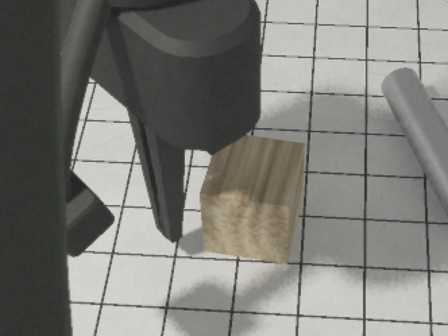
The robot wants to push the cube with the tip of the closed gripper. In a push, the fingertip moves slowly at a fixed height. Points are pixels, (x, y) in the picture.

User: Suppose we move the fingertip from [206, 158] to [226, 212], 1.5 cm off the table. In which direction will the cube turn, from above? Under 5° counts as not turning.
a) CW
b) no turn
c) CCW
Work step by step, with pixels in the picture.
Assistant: In the picture, it goes mostly down.
The center of mass is at [253, 197]. Projected to the push's height, it's at [253, 208].
The push's line passes left of the center of mass.
Pushing down, left of the center of mass, turns it counterclockwise.
Answer: c
